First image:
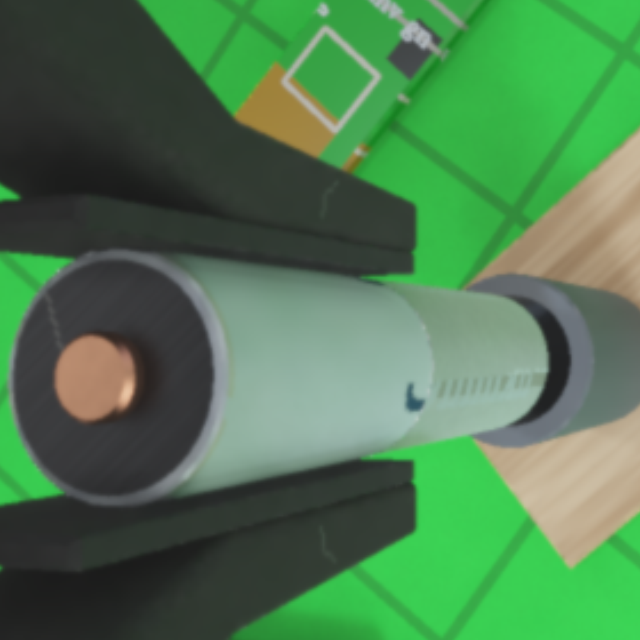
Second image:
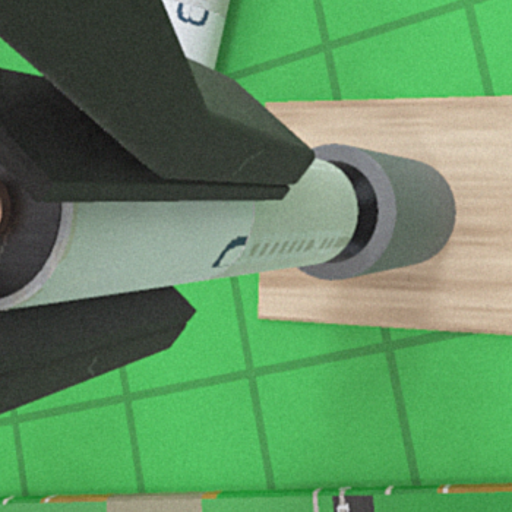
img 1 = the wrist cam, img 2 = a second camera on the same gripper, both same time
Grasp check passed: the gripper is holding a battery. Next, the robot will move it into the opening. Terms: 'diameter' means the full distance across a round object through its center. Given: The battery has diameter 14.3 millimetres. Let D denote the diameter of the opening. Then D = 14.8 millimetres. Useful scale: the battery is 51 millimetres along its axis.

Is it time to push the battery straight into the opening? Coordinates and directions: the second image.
Yes. It's lined up and straight, so guide it straight in.
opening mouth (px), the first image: (508, 360)
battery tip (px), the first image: (485, 361)
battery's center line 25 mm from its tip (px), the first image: (357, 366)
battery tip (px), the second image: (309, 211)
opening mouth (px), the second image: (330, 211)
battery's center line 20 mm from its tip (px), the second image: (226, 210)
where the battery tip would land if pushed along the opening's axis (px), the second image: (330, 211)
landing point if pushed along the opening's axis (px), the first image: (508, 360)

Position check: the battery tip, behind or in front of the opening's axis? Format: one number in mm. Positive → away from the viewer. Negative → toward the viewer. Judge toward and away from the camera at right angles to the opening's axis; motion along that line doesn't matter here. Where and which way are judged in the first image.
0
